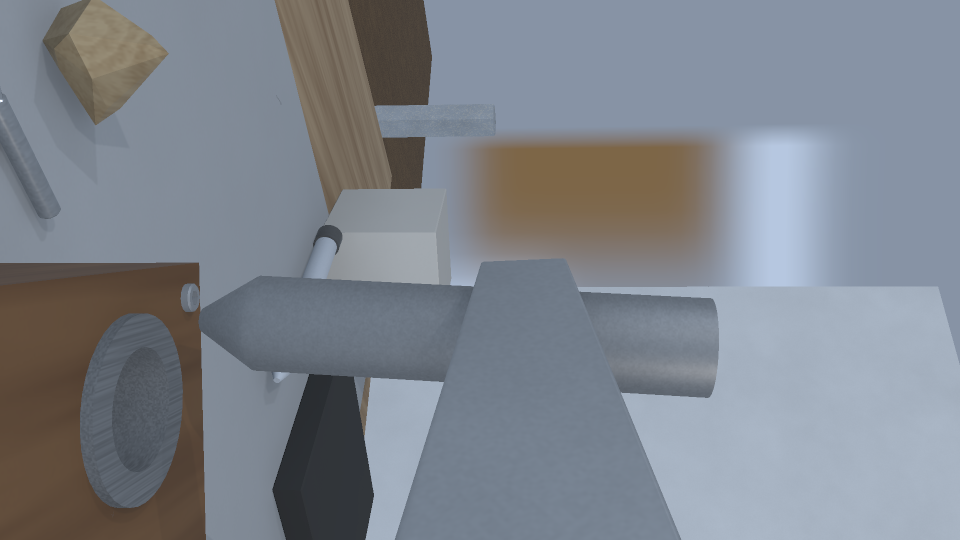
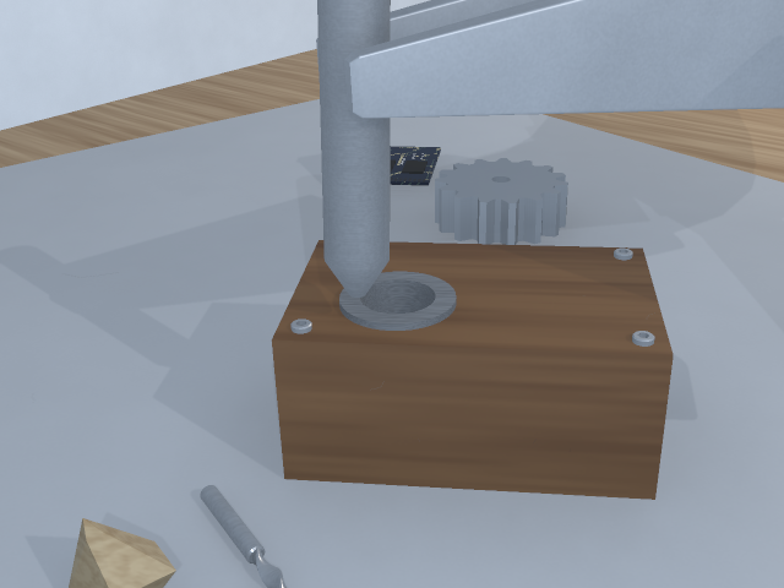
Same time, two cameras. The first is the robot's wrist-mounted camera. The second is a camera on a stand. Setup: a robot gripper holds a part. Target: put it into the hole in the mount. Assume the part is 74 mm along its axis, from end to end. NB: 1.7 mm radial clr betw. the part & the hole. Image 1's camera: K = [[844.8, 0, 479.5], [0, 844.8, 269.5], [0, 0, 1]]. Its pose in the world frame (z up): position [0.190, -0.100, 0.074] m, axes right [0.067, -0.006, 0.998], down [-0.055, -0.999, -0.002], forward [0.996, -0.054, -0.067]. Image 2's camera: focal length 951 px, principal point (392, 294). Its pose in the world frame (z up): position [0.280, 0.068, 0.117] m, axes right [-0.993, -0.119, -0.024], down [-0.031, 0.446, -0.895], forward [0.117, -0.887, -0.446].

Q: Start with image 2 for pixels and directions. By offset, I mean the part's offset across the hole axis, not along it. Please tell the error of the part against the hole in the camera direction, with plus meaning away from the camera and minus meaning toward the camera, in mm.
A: -10.6 mm
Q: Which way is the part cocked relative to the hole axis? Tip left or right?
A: Left
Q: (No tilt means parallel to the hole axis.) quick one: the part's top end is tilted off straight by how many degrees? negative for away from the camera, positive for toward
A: -3°
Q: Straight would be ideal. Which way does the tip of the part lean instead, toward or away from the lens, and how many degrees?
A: Toward the lens, 3°
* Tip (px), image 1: (203, 319)
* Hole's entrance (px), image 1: (142, 408)
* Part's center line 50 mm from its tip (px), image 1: (540, 338)
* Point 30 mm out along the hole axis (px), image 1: (352, 410)
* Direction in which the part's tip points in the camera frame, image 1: [-1.00, -0.05, 0.09]
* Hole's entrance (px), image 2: (397, 296)
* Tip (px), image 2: (357, 294)
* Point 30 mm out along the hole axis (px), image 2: (394, 172)
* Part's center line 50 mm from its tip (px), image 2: (354, 61)
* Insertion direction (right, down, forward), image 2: [0.02, 0.89, 0.45]
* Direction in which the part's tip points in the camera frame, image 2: [0.00, 0.91, 0.40]
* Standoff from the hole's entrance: 6.1 mm
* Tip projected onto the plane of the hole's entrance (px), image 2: (358, 319)
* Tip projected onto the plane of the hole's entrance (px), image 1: (163, 319)
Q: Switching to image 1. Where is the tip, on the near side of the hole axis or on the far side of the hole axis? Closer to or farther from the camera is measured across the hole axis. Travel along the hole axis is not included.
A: Far side
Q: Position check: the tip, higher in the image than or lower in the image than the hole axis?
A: Higher
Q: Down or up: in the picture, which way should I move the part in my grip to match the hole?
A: down
